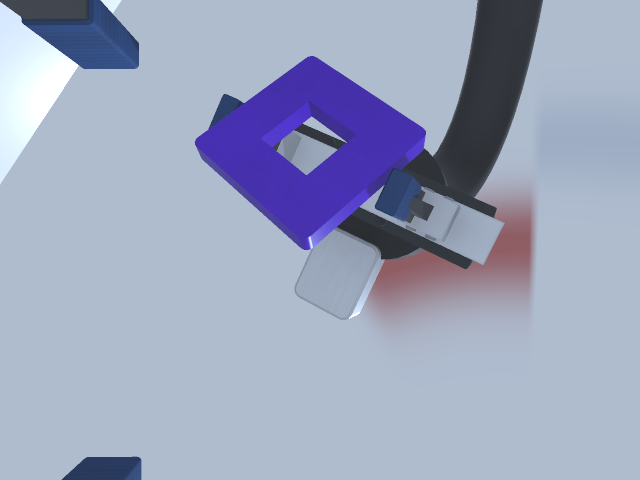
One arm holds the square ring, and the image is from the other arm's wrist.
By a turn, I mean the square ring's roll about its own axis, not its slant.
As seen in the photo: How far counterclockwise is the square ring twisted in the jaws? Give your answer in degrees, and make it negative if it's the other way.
-15.0
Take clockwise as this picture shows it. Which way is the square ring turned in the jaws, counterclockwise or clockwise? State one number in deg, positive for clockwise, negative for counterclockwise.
15.0
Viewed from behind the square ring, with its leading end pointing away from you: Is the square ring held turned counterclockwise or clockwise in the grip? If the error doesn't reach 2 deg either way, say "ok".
counterclockwise
